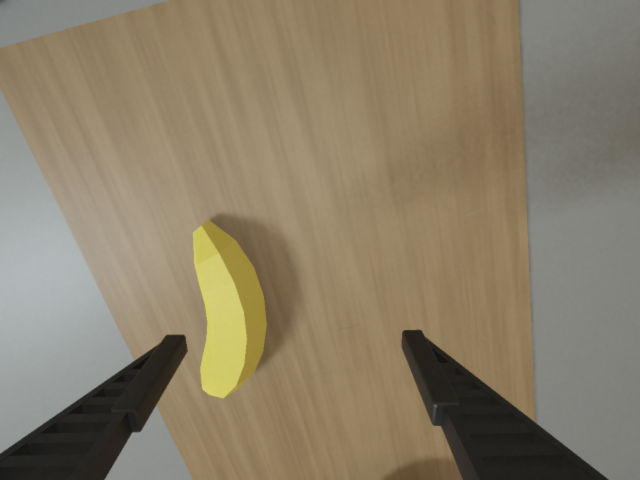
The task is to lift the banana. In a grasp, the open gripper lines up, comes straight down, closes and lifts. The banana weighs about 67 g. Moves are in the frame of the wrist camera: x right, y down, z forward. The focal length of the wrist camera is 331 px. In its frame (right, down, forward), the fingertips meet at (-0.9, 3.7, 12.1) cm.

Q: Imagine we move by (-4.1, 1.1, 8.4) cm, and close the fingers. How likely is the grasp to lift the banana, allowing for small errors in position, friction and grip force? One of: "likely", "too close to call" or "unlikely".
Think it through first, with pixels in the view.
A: Open fingertips: (174, 318) and (301, 315)
Their height above the table: 0.7 cm
Way in: clear.
The fingers overlap it by 2.3 cm from their tips.
Width at the pads: 3.4 cm
Once gripped, the pads press on it about 5° from head-on.
Weight: about 67 g
Center of mass: (229, 321), 0.5 cm horizontally from the middle of where it's gripped
The pads can hold that.
Answer: likely

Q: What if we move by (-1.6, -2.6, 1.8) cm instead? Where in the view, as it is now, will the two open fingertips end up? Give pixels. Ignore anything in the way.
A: (166, 267) and (353, 264)

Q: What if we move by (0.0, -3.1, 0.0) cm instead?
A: (187, 257) and (401, 253)
